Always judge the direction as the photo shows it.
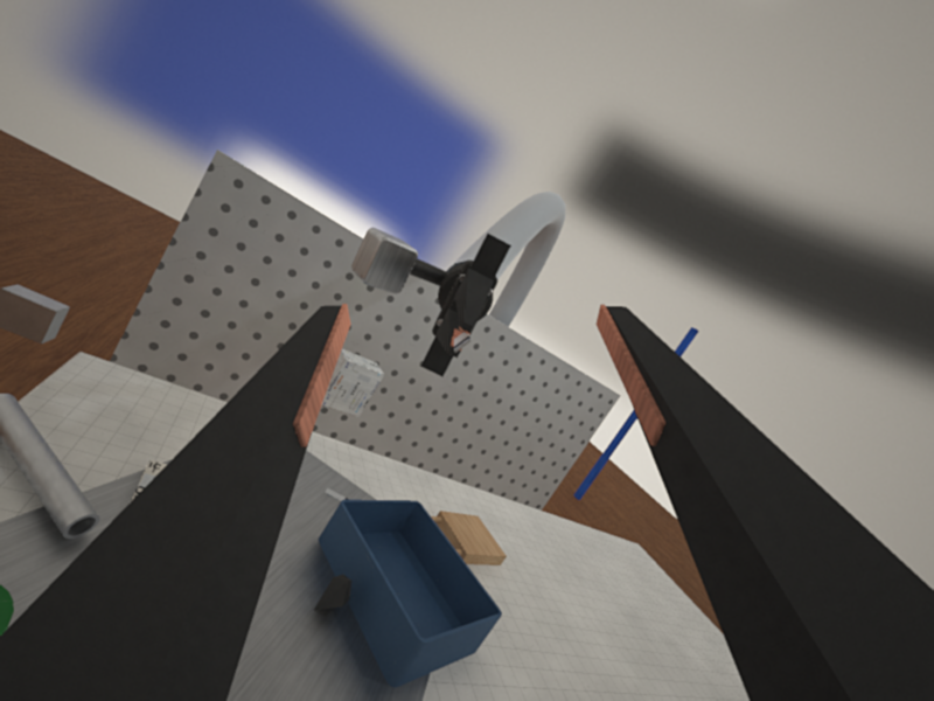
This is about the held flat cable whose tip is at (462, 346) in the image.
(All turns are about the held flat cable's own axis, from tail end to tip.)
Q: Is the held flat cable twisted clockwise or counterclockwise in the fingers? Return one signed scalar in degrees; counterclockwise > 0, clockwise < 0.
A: -26

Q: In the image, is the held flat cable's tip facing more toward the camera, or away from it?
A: toward

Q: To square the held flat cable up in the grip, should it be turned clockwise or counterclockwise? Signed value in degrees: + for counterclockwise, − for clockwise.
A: 26
